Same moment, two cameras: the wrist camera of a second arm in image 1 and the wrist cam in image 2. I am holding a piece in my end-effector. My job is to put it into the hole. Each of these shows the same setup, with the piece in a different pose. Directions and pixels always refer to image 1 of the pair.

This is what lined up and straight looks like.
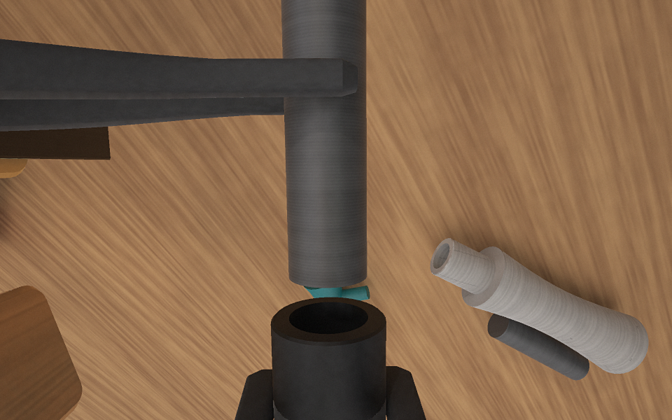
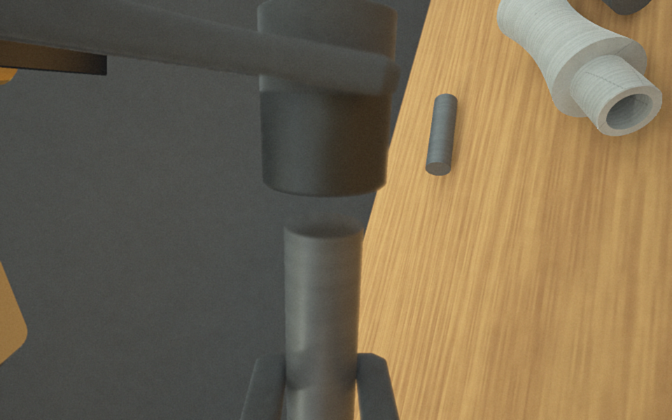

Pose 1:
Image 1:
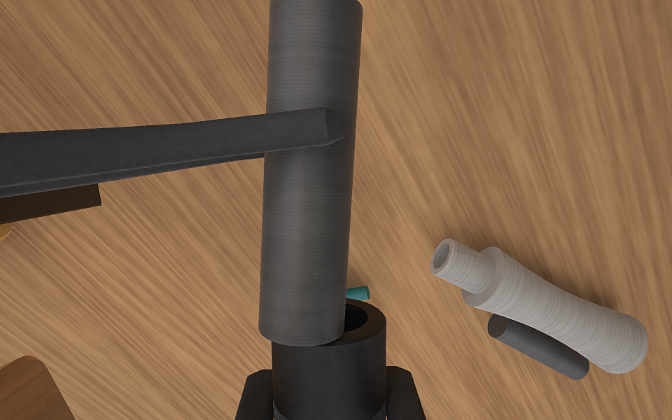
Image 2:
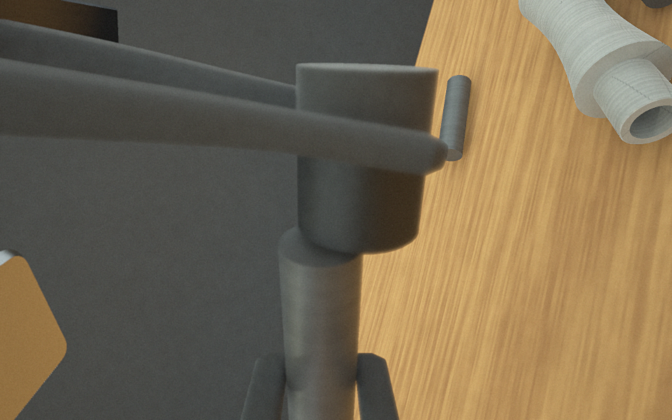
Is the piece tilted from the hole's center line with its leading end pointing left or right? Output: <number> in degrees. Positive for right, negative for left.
-3.9
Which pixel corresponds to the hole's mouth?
(328, 316)
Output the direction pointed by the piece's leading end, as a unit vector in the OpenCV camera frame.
[-0.05, 0.99, 0.10]

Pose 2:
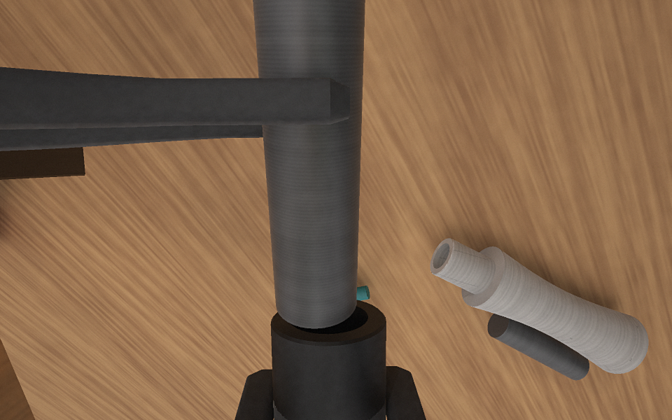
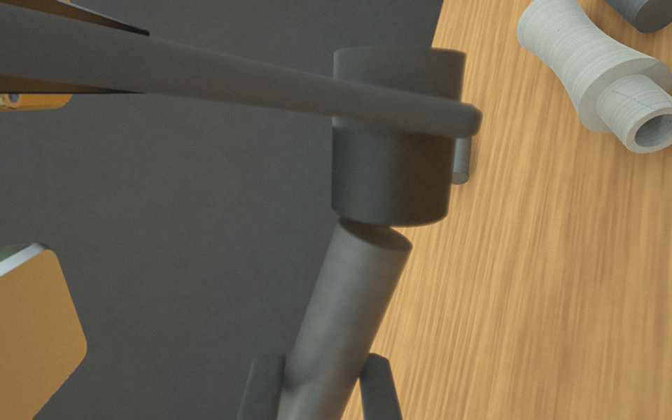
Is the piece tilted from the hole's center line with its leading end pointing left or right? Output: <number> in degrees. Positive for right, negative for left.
-0.1
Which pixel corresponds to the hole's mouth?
(328, 316)
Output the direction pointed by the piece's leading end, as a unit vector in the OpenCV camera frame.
[0.00, 0.92, 0.40]

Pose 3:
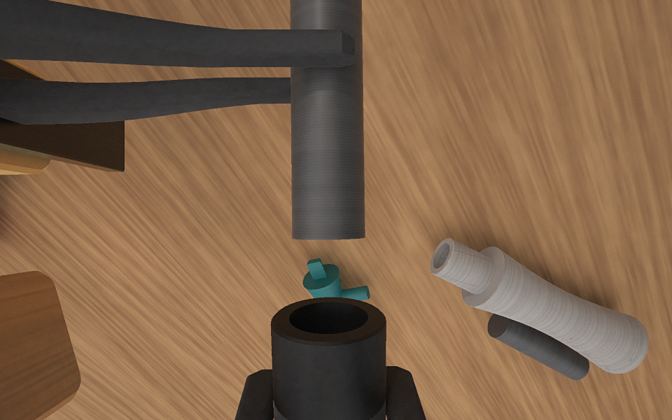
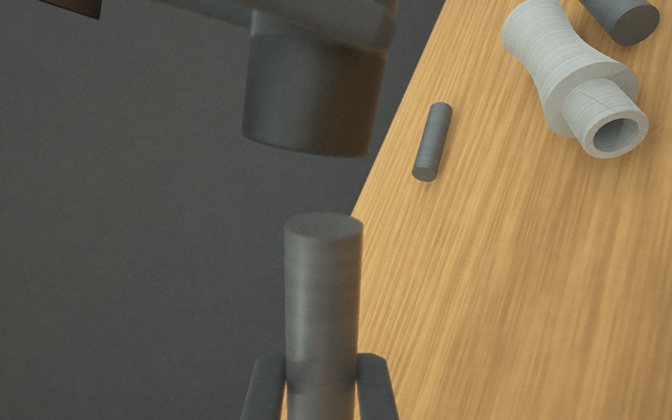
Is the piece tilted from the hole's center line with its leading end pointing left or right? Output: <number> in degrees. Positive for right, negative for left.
-0.2
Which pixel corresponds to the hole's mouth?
(328, 316)
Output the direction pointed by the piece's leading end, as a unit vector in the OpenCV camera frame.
[0.01, 1.00, -0.03]

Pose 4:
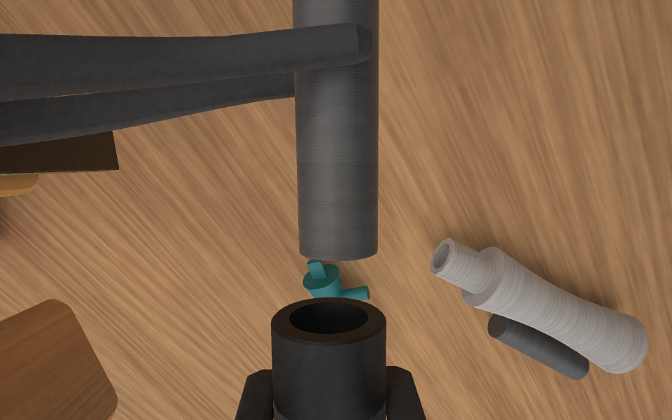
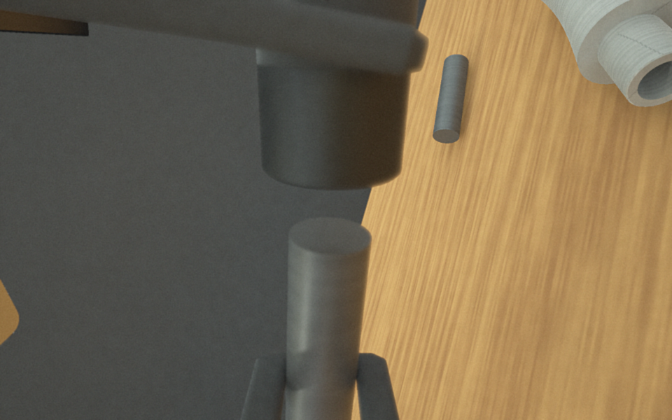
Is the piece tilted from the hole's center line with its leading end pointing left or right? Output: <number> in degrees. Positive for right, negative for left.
0.0
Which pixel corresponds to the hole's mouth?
(328, 316)
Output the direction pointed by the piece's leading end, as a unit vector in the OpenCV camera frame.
[0.01, 0.99, 0.15]

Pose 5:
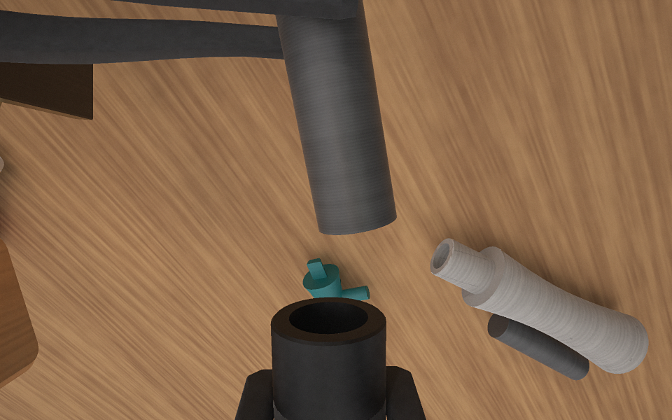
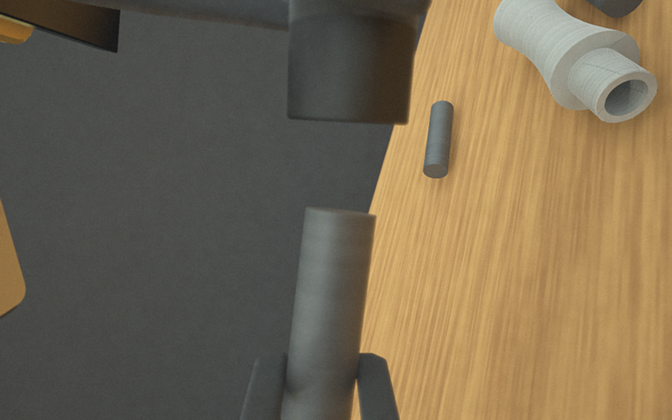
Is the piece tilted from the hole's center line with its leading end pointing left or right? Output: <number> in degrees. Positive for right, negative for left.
9.8
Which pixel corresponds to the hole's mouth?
(328, 316)
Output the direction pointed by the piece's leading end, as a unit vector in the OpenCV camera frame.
[0.18, 0.96, 0.20]
